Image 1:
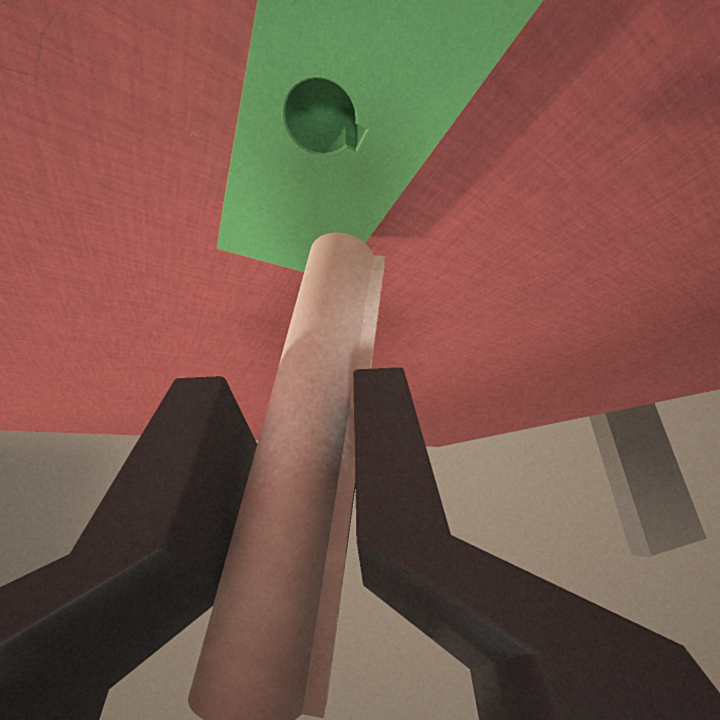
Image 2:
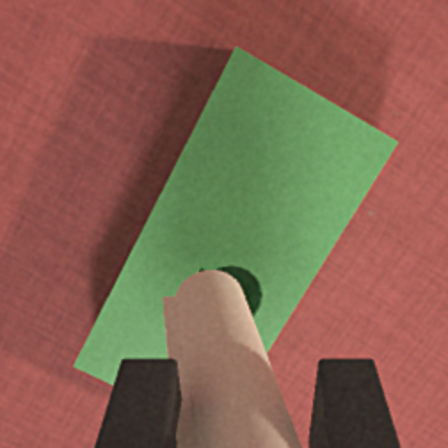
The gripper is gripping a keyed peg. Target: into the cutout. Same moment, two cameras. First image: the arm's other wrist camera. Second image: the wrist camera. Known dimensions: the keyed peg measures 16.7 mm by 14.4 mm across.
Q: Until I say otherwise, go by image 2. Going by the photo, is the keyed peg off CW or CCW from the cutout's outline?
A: It's off 29° CCW.

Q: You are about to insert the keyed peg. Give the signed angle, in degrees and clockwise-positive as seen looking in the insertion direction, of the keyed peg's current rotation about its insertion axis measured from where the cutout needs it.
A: -29°

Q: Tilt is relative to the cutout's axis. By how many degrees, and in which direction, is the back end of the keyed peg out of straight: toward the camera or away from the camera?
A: 4°, away from the camera

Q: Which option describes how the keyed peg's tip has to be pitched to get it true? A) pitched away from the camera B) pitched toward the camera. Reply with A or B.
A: A

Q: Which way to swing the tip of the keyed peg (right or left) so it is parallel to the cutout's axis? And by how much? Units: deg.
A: 10° right

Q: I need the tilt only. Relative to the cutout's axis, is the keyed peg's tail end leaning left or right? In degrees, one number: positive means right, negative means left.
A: +10

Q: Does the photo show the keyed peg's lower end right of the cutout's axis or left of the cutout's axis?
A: left

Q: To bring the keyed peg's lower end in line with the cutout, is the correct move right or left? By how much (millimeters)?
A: 4.7 mm right

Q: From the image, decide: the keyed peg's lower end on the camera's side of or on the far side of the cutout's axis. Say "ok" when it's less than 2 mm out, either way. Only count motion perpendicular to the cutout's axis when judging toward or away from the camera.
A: camera's side

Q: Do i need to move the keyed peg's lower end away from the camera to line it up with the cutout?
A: yes

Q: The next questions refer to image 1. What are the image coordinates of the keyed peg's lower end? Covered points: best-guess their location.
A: (342, 258)

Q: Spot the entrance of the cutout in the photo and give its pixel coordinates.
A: (320, 120)

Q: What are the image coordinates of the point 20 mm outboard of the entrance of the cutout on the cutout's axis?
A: (320, 183)

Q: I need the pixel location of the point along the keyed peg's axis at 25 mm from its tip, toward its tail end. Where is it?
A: (321, 356)

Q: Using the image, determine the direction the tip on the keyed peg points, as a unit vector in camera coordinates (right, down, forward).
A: [0.13, -0.88, 0.45]

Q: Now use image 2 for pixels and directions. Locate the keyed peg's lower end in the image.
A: (209, 301)

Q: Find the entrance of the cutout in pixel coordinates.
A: (230, 295)

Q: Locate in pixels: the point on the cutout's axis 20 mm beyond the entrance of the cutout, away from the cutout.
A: (228, 326)

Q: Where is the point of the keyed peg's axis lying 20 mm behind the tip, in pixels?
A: (222, 352)

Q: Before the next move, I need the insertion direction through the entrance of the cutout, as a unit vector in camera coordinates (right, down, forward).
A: [0.00, -0.33, 0.95]

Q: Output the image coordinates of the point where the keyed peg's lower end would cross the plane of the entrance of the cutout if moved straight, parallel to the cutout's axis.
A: (216, 257)

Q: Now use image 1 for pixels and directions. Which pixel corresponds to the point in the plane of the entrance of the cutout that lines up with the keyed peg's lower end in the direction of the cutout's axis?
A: (339, 162)

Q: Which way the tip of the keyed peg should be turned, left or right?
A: It should be turned to the left.
